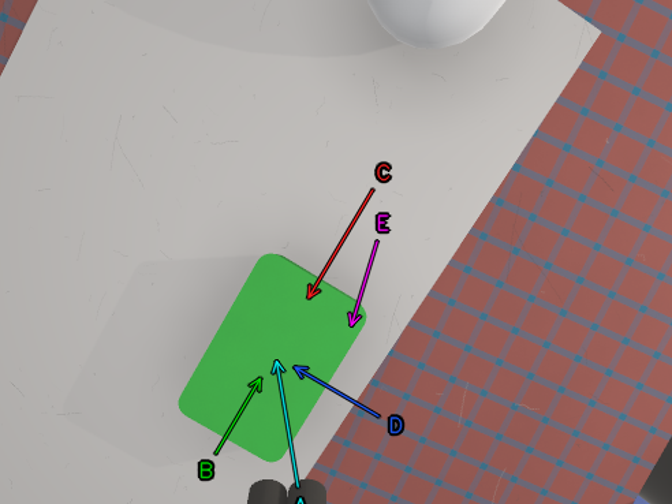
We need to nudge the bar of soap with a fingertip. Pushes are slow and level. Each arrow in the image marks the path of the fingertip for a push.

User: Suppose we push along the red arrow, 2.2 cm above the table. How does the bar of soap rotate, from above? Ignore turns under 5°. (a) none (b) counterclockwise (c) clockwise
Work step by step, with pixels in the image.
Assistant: The push goes from [372, 189] to [308, 297].
In the image, it goes mostly down.
The center of mass is at [274, 355]. Projected to the push's height, it's at [272, 359].
The push's line passes through the center of mass.
Pushing down, through the center of mass, slides it with almost no turn.
Answer: a
